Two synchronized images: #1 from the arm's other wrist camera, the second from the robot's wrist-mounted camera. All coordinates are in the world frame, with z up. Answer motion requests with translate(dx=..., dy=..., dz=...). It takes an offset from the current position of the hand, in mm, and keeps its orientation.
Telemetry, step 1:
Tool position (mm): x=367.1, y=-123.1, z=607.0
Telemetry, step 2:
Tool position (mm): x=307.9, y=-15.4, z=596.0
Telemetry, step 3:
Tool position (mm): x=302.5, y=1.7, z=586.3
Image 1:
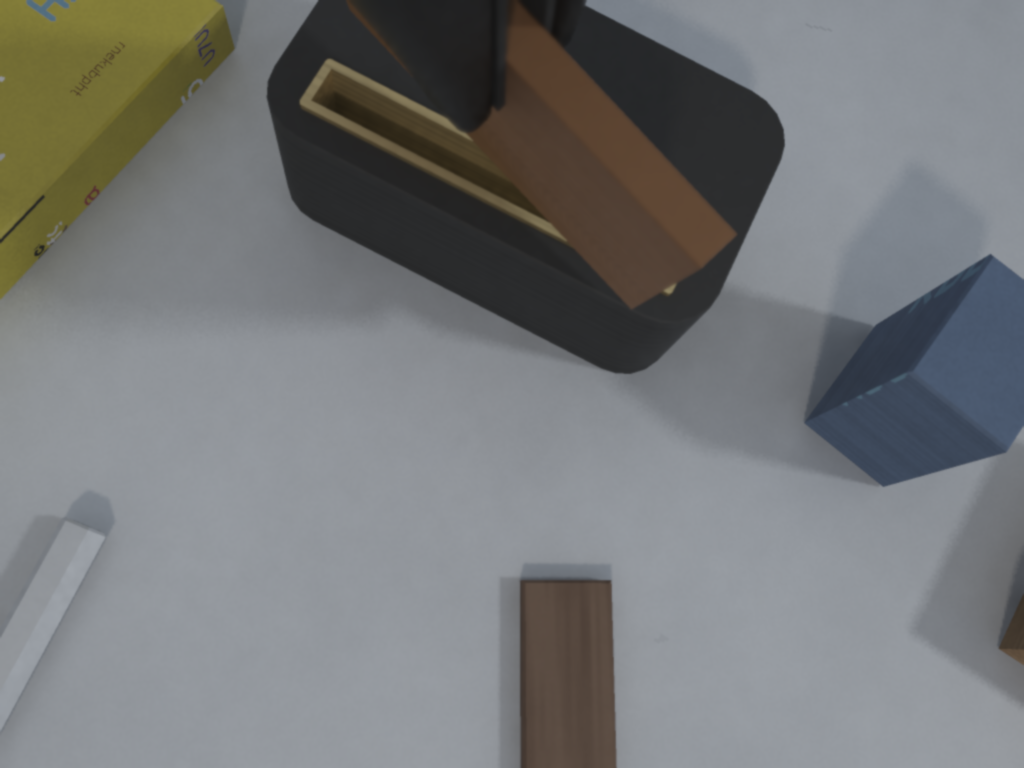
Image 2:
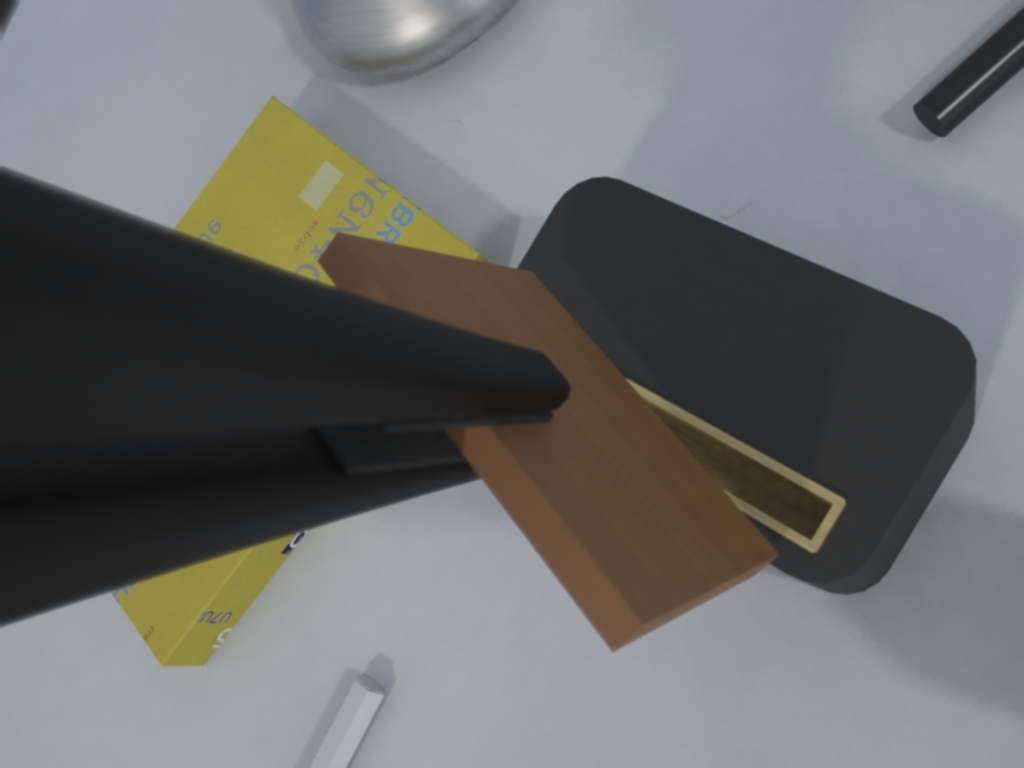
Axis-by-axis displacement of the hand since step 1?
x=-64.6, y=124.8, z=-20.7
